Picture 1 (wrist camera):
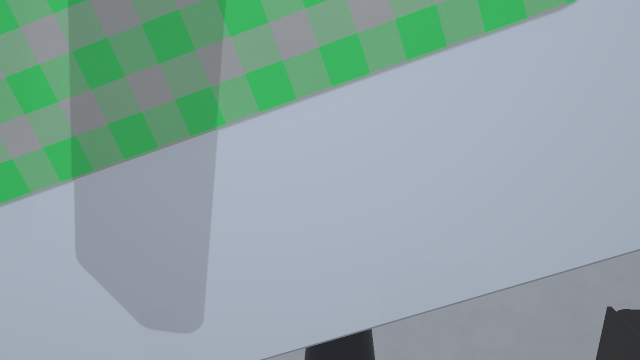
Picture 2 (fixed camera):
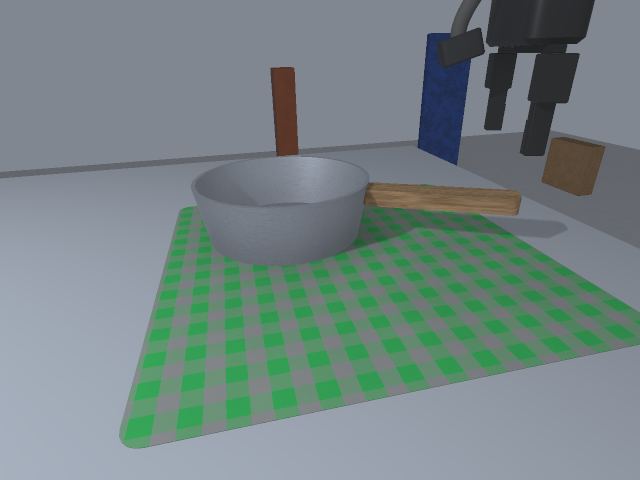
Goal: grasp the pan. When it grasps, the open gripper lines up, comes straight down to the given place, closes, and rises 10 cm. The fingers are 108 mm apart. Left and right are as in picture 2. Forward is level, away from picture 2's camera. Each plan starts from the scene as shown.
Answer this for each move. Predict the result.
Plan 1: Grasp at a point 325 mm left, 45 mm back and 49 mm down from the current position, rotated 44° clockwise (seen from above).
A finger hits the pan on the way in.
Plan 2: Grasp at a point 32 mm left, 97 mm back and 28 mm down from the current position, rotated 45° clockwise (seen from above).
It slips out of the fingers as they lift.
